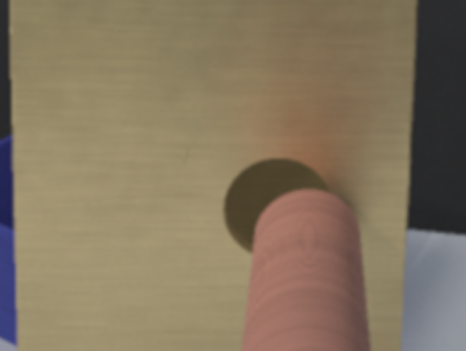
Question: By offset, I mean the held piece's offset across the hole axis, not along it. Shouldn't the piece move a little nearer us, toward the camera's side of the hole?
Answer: Yes
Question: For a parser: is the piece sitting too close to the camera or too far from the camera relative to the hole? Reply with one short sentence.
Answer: It is too far from the camera.
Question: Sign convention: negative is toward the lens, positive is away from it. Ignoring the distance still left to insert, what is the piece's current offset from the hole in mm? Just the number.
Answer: 5.1
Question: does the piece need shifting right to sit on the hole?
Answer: no
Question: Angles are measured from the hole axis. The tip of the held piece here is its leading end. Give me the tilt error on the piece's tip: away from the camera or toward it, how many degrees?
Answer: Toward the camera, 2°
